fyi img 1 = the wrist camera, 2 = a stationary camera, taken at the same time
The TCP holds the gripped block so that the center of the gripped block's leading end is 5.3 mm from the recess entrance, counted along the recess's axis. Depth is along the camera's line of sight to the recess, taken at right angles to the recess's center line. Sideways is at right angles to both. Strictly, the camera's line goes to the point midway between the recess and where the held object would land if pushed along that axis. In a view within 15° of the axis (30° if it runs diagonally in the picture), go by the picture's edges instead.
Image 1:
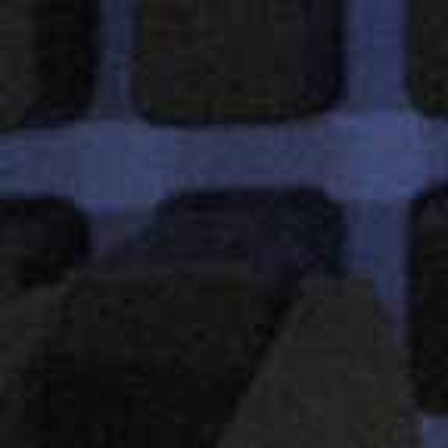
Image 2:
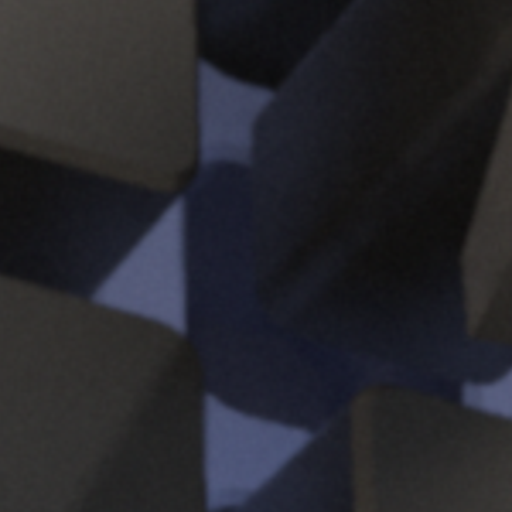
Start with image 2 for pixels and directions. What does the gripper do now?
It's lined up and straight, so slide it straight in.
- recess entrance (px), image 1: (247, 292)
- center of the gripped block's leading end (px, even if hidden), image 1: (232, 302)
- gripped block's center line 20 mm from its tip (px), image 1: (191, 346)
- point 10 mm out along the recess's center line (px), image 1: (229, 311)
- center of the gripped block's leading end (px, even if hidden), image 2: (372, 251)
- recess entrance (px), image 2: (330, 302)
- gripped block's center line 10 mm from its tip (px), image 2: (460, 162)
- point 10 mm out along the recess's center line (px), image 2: (414, 217)
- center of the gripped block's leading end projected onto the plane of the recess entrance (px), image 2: (329, 294)
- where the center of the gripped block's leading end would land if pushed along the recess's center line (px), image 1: (242, 292)
